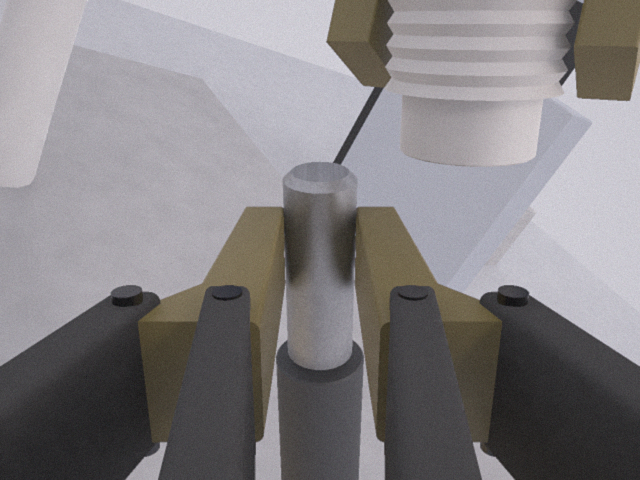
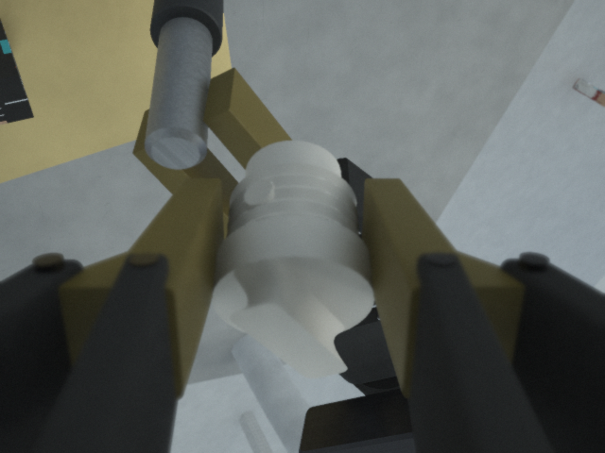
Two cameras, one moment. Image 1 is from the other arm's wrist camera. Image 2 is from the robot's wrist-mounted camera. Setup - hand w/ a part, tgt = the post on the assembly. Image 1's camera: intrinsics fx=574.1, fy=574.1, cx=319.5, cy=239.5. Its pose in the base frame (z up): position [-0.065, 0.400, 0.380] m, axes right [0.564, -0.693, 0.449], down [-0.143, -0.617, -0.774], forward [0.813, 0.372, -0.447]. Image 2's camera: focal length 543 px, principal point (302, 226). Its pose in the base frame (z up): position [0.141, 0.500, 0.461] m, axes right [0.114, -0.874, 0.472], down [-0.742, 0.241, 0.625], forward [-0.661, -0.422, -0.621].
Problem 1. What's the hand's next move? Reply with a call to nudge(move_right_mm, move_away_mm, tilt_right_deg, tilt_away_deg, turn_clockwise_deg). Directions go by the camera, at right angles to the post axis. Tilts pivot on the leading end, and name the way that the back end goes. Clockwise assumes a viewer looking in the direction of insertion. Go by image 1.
nudge(-31.5, 12.0, 1, -6, 0)
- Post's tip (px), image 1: (320, 171)
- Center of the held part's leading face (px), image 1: (465, 151)
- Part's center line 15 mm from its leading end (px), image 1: (472, 75)
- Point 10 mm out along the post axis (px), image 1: (320, 130)
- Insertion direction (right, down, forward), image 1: [0.00, 0.89, 0.45]
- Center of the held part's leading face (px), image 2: (293, 175)
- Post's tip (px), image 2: (175, 154)
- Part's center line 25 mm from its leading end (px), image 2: (293, 246)
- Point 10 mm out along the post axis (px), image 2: (173, 180)
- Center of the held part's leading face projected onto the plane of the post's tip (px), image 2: (291, 148)
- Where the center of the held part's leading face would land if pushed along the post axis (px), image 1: (460, 197)
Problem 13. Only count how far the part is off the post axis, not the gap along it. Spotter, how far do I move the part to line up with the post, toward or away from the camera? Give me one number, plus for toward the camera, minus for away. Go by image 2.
-3.9 mm
